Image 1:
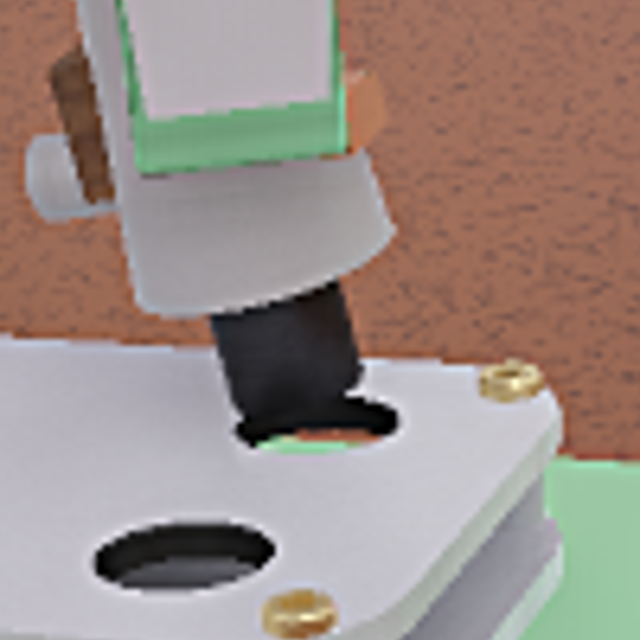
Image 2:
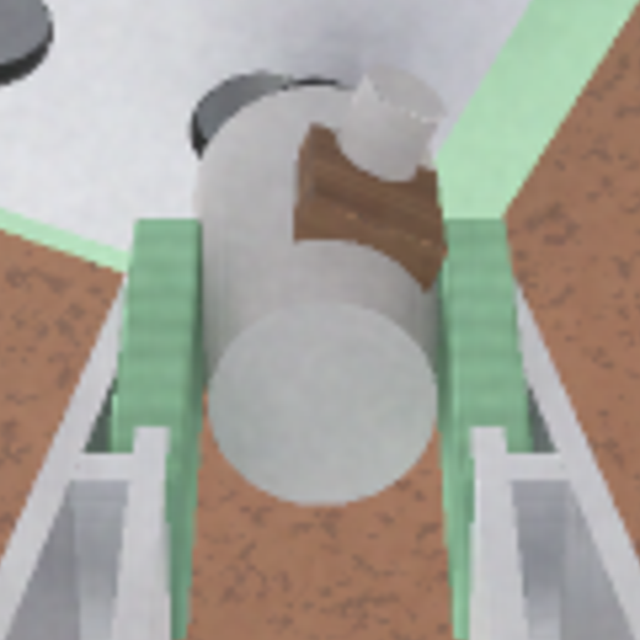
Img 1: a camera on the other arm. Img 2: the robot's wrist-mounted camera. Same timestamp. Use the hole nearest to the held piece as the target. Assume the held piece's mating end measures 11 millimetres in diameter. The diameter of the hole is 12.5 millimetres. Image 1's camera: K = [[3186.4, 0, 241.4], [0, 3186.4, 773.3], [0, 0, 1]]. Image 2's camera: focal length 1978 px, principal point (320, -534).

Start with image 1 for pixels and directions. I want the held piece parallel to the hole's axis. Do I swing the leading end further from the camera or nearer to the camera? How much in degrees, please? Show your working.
If it were straight, the held piece would be seen about 71° from end-on
It's seen about 72° from end-on
Its rear end leans 72 - 71 = 1° further from the camera, so its leading end points nearer to the camera
=> 1° further
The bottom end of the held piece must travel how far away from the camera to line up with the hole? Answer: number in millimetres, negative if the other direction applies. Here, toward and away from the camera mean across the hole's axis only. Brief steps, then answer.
Image 1: leading end at (299, 391), hole at (317, 424)
Image 2: leading end at (314, 131), hole at (262, 131)
Let g be the gap along the axis, d the offset away from image 1's camera, and s the offset to the right in image 1
s ≈ -1.3 mm
In image 1 it looks 2.7 mm out along the axis: 0.94 g + 0.34 d = 2.7
In image 2 it looks 4.8 mm across the axis (right is positive): 1.0 d = 4.8
Solving: g = 1.1 mm, d = 4.8 mm
=> -4.8
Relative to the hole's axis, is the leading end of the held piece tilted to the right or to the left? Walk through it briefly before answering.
Leading end at (299, 391)
10 mm back along its center line: (267, 275)
If it were straight, that would be at (291, 271)
The difference has a component of 24.2 px to the left
At about 12.68 px/mm, that's 24.2 / 12.68 = 1.9 mm
Its rear end leans asin(1.9 / 10) = 11° that way, so its leading end points to the right
=> Right
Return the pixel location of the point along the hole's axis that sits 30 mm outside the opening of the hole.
(292, 46)
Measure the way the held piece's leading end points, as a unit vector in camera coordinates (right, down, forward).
[0.26, 0.87, 0.42]
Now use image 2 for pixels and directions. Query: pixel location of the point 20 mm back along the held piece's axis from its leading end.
(318, 262)
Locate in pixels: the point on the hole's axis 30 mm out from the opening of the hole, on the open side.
(251, 402)
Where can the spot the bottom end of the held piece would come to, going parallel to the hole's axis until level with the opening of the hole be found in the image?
(314, 122)
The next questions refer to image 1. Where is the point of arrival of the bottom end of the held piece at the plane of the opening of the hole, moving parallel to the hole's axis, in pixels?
(300, 405)
